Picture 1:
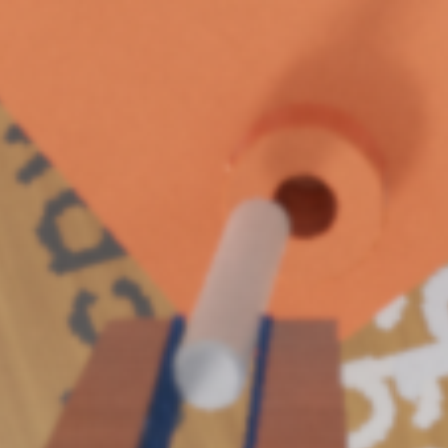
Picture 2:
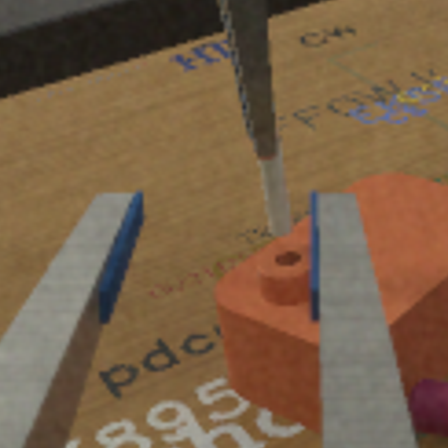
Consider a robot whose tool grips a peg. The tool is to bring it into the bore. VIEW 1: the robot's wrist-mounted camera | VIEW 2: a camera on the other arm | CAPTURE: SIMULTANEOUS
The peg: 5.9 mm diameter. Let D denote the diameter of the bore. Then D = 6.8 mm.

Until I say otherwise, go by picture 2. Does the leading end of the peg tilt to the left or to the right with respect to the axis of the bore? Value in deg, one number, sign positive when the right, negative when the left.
0
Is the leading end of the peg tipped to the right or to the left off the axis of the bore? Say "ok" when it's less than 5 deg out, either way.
ok
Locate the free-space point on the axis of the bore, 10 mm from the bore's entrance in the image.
(283, 225)
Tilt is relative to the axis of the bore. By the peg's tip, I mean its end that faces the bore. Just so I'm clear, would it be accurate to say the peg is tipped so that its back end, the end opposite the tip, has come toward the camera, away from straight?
No
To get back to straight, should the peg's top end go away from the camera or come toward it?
Toward
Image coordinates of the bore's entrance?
(288, 258)
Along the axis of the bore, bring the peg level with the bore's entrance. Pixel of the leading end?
(284, 251)
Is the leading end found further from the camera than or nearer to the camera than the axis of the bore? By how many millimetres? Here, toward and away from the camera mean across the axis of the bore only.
4.0 mm further
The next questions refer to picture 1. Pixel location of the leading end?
(259, 226)
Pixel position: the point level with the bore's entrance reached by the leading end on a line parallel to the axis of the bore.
(263, 208)
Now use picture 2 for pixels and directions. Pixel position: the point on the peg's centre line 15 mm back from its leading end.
(273, 179)
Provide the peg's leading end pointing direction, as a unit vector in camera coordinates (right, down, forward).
[0.13, 0.93, 0.35]
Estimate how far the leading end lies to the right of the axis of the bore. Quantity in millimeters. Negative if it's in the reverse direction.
-0.6
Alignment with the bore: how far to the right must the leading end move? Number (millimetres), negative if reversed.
+0.6
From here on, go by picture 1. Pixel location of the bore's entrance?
(304, 207)
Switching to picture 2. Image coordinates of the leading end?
(281, 232)
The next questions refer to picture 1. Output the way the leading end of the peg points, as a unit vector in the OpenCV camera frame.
[0.09, -0.26, 0.96]
